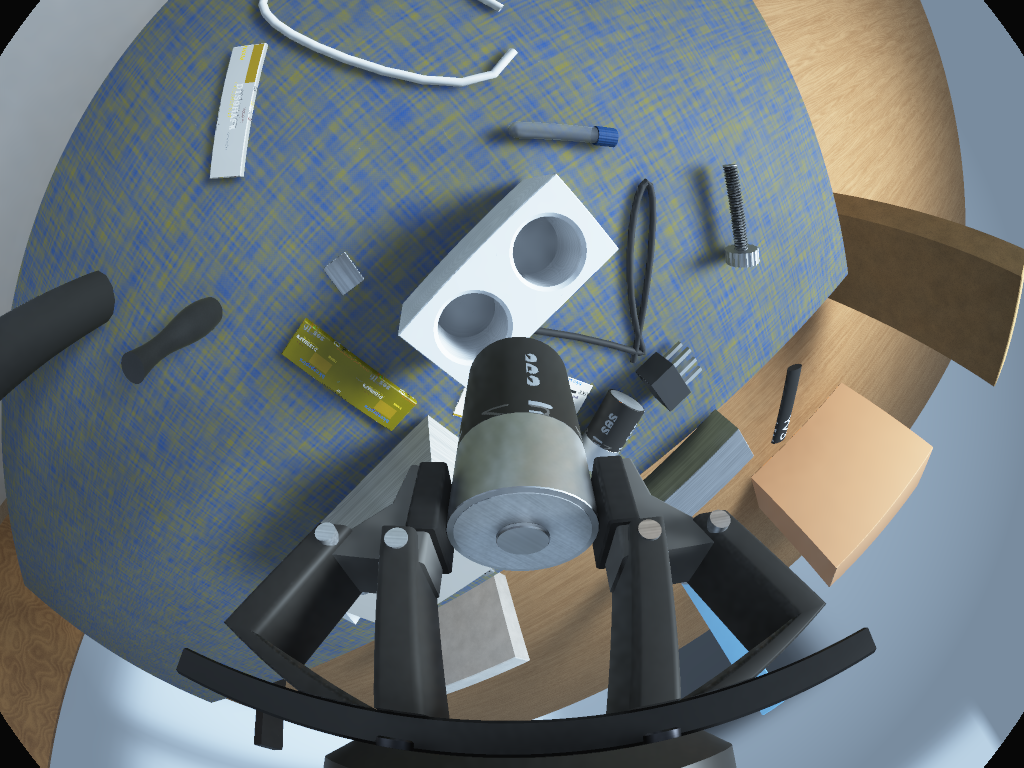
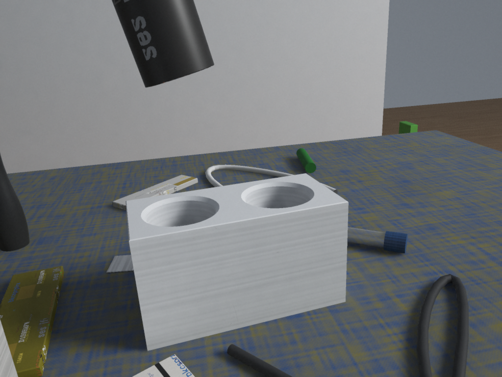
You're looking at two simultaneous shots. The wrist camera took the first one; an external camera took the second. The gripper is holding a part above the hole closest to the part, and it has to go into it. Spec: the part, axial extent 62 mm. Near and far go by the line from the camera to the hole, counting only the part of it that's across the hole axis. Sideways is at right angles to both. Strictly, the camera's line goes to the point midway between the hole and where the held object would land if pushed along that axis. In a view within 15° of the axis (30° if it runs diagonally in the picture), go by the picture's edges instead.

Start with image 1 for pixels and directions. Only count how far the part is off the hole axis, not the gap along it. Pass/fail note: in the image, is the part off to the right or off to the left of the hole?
Off to the right
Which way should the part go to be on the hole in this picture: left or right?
left
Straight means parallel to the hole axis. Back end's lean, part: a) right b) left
b
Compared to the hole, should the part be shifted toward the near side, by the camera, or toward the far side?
Toward the far side, 1 mm.
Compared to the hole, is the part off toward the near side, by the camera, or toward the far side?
Toward the near side, 1 mm.
